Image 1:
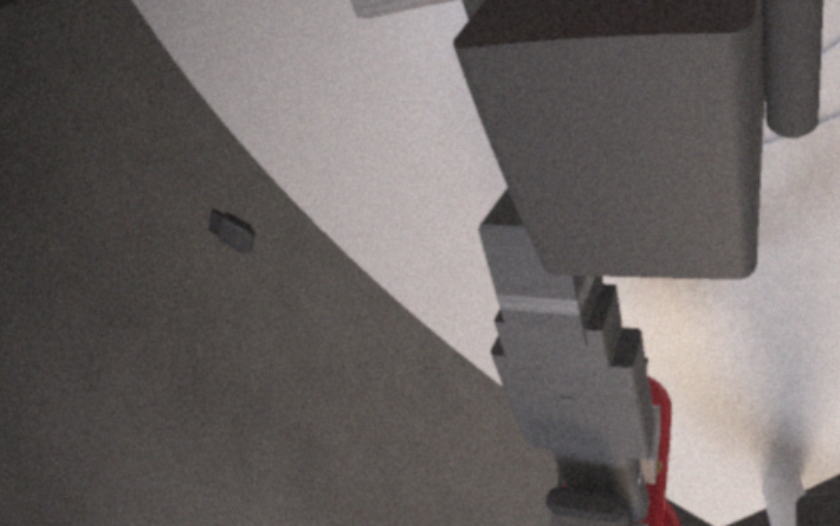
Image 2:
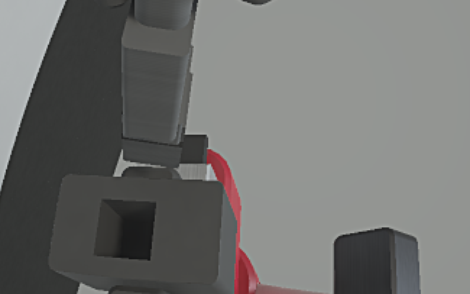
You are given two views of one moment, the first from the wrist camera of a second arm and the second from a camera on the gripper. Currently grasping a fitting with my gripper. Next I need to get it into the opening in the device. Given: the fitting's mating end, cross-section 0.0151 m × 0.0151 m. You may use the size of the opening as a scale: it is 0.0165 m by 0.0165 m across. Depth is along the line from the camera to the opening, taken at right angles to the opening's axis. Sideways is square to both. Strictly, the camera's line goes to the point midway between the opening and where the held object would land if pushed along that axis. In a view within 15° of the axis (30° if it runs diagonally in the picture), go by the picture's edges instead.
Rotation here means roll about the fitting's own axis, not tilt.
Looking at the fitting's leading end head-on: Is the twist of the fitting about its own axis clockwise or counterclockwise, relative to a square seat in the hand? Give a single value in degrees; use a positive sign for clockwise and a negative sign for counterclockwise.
0
